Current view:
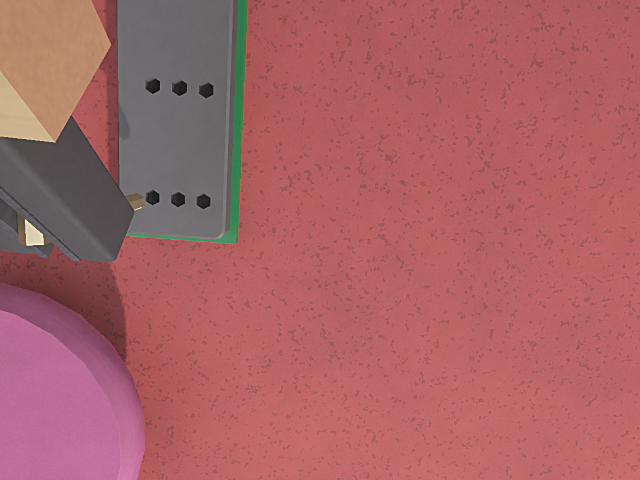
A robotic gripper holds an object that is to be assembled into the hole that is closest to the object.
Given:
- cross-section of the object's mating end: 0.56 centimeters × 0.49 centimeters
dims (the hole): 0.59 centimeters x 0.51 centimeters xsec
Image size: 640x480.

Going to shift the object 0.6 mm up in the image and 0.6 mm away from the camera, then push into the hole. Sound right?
No. Swing the object's rear end 3 deg up in the image, pivoting on its tip. Then make that move, and slide it straight in.

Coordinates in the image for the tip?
[137, 201]

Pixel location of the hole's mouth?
[152, 197]

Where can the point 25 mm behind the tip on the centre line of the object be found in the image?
[98, 211]

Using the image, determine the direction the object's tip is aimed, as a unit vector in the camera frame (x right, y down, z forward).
[-0.04, -0.22, 0.98]

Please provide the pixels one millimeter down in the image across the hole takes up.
2.8

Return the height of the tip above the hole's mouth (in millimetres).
13.1

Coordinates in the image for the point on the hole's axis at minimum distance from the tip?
[135, 199]

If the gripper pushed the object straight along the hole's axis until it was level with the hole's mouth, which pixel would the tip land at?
[154, 198]
